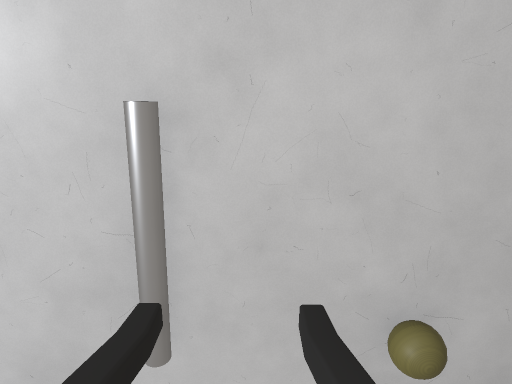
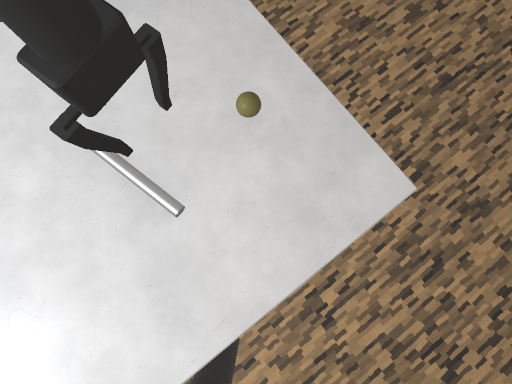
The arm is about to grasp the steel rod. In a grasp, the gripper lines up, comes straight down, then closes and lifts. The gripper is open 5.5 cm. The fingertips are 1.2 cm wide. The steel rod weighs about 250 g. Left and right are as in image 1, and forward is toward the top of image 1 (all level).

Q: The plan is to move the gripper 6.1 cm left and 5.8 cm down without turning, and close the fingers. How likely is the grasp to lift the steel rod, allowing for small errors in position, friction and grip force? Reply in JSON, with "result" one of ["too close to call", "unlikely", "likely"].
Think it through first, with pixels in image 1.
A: Open fingertips: [84, 250] and [180, 251]
Their height above the table: 0.7 cm
Way in: clear.
The fingers overlap it by 0.9 cm from their tips.
Width at the pads: 1.6 cm
Once gripped, the pads press on it head-on.
Weight: about 250 g
Center of mass: [150, 243], 0.6 cm horizontally from the middle of where it's gripped
The pads can hold that.
Answer: {"result": "likely"}

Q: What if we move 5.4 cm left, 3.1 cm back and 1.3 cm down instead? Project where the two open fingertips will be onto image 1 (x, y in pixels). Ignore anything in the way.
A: [59, 354] and [177, 356]

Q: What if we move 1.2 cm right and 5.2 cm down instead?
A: [210, 256] and [310, 257]

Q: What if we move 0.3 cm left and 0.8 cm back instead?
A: [156, 332] and [290, 334]

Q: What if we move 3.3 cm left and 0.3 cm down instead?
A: [83, 310] and [217, 311]

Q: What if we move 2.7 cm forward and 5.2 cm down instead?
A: [185, 210] and [289, 211]

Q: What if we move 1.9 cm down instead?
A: [173, 288] and [293, 290]

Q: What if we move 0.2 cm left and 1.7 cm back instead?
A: [161, 350] and [293, 352]
